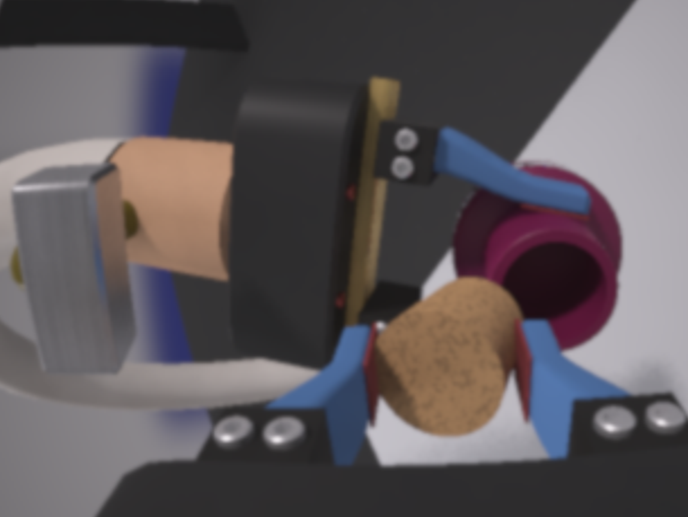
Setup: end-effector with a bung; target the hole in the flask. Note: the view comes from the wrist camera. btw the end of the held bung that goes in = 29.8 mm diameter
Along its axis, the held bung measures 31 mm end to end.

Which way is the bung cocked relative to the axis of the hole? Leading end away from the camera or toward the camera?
Away
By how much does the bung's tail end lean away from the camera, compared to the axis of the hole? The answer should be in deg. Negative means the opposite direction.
-5
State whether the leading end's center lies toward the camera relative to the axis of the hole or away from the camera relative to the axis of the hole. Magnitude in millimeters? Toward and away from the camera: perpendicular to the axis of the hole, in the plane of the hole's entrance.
Away, 2.9 mm
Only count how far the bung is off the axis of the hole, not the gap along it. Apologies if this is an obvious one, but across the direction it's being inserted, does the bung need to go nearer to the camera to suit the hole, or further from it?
nearer
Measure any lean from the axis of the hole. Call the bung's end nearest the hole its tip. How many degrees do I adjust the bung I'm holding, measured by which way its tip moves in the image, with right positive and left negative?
-15°
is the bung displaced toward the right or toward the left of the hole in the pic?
toward the left
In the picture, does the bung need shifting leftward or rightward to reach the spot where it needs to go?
It needs shifting rightward.
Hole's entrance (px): [554, 294]
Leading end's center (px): [473, 326]
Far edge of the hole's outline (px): [560, 342]
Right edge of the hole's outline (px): [607, 284]
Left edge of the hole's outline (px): [501, 303]
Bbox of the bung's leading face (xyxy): [425, 277, 523, 372]
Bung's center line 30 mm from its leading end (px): [437, 374]
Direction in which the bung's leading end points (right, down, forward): [0.34, -0.33, 0.88]
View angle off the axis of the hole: 23°
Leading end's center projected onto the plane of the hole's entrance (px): [473, 317]
